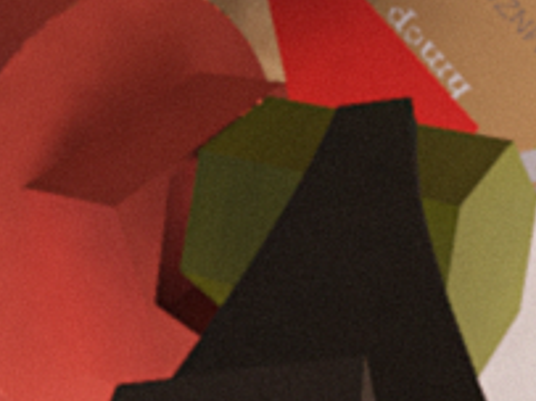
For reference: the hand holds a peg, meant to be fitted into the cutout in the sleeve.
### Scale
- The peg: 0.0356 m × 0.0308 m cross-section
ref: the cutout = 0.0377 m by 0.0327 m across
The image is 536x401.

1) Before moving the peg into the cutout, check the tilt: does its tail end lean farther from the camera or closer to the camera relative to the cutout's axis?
farther
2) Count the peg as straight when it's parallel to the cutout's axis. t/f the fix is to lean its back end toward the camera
true
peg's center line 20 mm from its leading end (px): (360, 232)
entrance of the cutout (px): (233, 235)
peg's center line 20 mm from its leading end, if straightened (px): (355, 226)
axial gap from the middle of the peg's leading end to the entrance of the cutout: 3.8 mm
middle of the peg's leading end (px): (250, 206)
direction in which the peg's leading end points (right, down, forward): [-0.89, -0.15, 0.43]
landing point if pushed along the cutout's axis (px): (232, 202)
